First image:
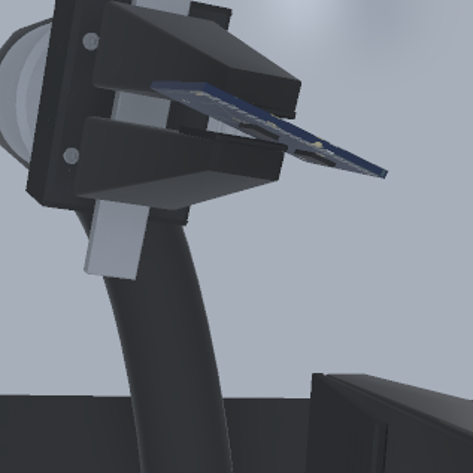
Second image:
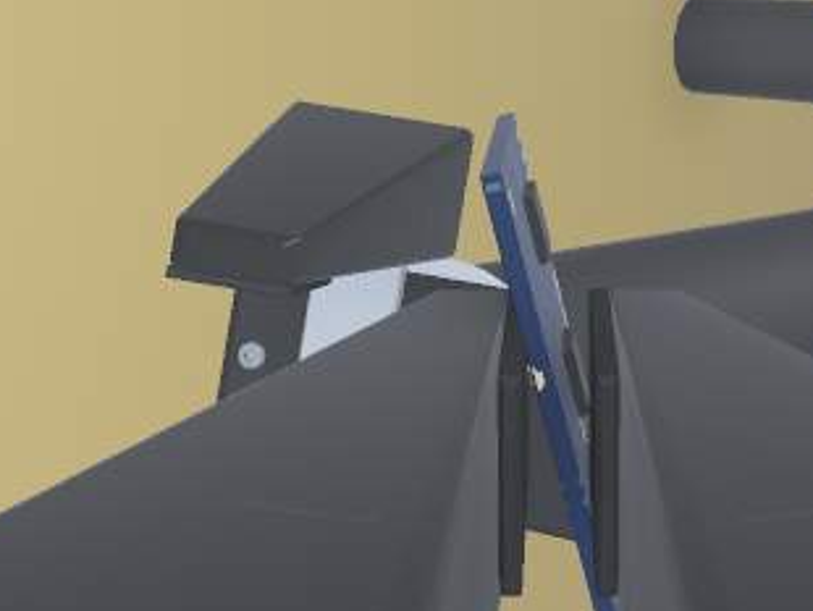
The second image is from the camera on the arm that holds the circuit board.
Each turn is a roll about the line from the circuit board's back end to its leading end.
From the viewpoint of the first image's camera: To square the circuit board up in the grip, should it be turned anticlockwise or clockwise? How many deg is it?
14° anticlockwise

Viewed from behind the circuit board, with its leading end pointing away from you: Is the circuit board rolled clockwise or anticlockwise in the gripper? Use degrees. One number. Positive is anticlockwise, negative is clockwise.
14

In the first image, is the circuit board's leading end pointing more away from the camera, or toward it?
toward

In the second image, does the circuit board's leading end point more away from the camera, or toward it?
away

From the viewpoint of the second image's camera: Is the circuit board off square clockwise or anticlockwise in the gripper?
anticlockwise
